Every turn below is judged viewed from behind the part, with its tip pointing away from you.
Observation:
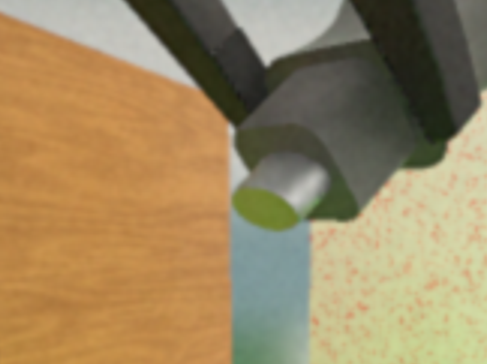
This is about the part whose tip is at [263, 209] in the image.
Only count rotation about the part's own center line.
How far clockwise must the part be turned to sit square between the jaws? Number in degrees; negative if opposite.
5
